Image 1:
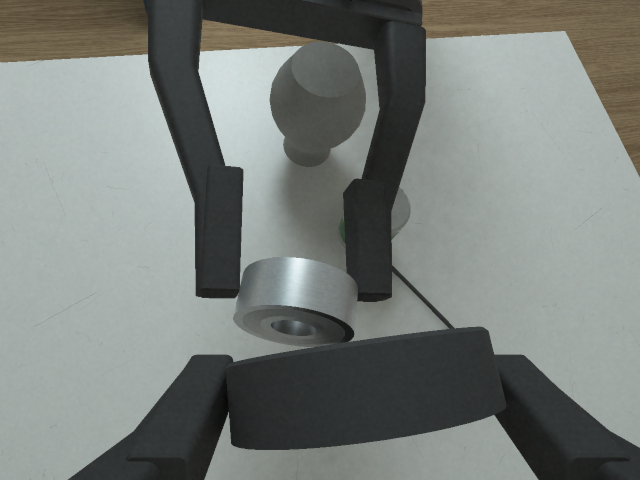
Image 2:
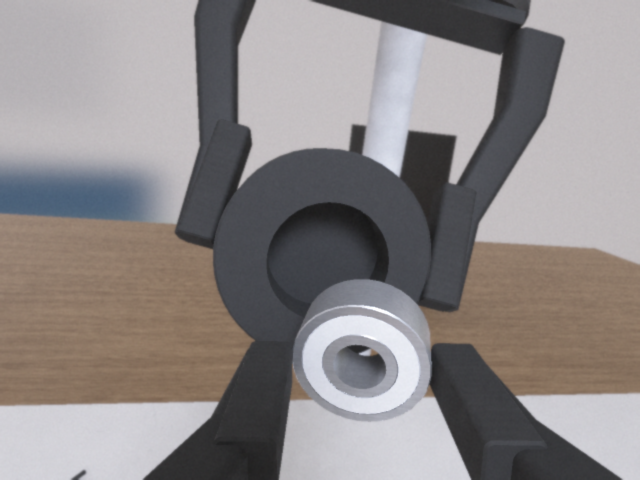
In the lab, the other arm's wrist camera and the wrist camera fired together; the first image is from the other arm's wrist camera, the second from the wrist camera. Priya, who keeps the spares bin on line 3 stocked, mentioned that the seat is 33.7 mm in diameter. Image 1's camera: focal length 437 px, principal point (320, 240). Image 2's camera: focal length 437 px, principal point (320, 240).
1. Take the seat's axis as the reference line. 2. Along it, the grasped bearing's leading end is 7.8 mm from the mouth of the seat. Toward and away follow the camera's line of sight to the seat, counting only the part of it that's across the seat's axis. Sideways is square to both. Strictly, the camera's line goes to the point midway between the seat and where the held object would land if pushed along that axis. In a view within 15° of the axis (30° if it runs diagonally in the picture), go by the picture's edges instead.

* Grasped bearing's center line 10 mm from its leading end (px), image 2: (361, 358)
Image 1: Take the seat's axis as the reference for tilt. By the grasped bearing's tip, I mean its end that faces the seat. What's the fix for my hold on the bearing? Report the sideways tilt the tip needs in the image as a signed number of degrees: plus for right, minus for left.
14.2°
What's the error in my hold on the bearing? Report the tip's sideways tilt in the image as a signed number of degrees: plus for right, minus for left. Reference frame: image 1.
-14.2°
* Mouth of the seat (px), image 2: (328, 263)
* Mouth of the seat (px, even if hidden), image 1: (350, 347)
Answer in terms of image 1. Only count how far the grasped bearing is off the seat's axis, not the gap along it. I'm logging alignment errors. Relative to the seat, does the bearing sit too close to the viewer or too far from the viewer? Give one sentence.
It sits too far from the viewer.
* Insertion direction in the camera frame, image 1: [0.14, 0.95, -0.28]
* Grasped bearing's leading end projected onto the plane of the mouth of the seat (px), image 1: (297, 357)
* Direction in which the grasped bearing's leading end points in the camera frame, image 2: [0.20, -0.36, 0.91]
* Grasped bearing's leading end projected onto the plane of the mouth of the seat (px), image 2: (359, 324)
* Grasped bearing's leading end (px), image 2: (365, 335)
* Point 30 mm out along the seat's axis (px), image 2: (346, 302)
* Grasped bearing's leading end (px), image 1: (293, 328)
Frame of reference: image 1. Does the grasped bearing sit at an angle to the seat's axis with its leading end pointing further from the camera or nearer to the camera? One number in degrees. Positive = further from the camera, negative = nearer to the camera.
-14.0
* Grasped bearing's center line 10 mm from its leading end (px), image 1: (298, 294)
